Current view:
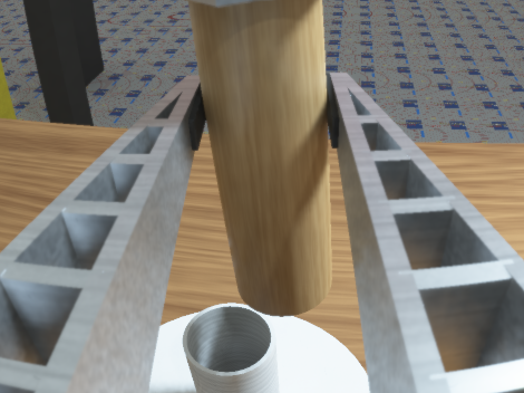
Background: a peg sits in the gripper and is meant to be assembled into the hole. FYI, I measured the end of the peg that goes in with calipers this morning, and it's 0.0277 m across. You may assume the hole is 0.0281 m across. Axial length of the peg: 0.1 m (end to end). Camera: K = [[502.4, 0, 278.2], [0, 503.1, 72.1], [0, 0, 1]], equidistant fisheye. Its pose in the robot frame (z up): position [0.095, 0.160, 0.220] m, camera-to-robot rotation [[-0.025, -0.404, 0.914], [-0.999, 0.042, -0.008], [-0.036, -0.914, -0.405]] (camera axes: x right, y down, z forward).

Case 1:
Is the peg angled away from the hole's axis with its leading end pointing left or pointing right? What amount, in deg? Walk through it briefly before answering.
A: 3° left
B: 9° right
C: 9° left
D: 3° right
Leading end at [284, 280]
50 mm back along its center line: [269, 137]
If it were straight, that would be at [278, 135]
The difference has a component of 9.3 px left
At about 4.24 px/mm, that's 9.3 / 4.24 = 2.2 mm
Its rear end leans asin(2.2 / 50) = 3° that way, so its leading end points right
So: D
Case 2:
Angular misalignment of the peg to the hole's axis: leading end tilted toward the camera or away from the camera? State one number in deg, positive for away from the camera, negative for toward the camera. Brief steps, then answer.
Leading end at [284, 280]
50 mm back along its center line: [269, 137]
If it were straight, that would be at [278, 135]
The difference has a component of 0.7 px toward the camera
At about 2.21 px/mm, that's 0.7 / 2.21 = 0.3 mm
Its rear end leans asin(0.3 / 50) = 0° that way
So: 0
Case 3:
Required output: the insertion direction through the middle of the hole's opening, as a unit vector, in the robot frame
[0.00, 0.00, -1.00]
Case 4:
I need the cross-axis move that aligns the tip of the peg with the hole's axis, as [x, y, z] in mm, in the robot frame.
[-0.1, 19.2, 0.0]
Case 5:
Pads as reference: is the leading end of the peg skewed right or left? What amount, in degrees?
Right, 3°
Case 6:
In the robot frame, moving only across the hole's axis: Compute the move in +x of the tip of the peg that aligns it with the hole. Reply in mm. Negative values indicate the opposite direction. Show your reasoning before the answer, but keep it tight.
Move right ≈ -19.1 mm, along [0.09, -1.00, 0.00]
Move away from the camera ≈ 1.6 mm, along [1.00, 0.09, 0.00]
x: -19.1 × 0.09 + 1.6 × 1.0 = -0.1 mm
So: -0.1
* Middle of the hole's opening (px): [228, 337]
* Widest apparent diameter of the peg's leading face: 94 px
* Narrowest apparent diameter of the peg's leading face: 68 px
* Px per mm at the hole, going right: 3.0
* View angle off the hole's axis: 37°
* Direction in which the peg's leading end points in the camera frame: [0.08, 0.91, 0.41]
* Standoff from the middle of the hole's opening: 28.3 mm
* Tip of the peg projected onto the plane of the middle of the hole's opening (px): [286, 335]
